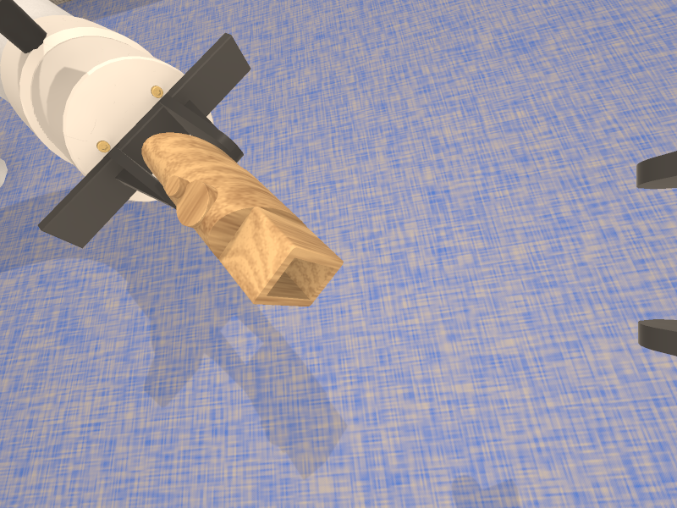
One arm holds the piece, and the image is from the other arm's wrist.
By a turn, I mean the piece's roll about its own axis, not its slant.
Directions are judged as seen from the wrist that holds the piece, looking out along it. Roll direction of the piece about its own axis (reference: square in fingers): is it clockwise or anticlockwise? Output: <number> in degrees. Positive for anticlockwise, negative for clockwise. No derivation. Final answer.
-17.2
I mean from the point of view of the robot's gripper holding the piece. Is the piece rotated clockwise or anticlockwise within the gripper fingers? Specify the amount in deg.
Clockwise, 17.2°
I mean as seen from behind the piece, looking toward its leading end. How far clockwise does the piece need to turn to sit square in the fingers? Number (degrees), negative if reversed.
-17.2
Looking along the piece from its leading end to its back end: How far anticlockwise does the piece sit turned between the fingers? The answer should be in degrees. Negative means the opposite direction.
+17.2
